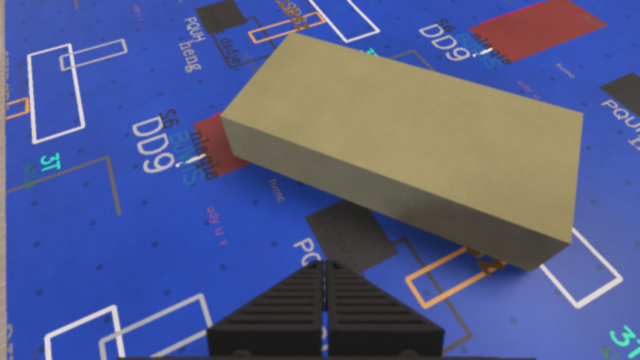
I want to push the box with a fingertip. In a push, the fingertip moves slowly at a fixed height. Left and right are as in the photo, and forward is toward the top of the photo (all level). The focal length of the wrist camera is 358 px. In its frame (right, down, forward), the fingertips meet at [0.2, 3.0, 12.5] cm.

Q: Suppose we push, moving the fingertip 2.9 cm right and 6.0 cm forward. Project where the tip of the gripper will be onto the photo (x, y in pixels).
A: [389, 134]

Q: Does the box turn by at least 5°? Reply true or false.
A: false

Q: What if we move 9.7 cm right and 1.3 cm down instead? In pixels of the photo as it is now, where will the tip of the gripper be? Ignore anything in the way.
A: [582, 277]

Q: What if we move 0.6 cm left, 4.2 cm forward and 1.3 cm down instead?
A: [310, 185]

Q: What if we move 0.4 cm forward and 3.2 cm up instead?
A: [324, 212]

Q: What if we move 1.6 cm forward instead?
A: [324, 226]
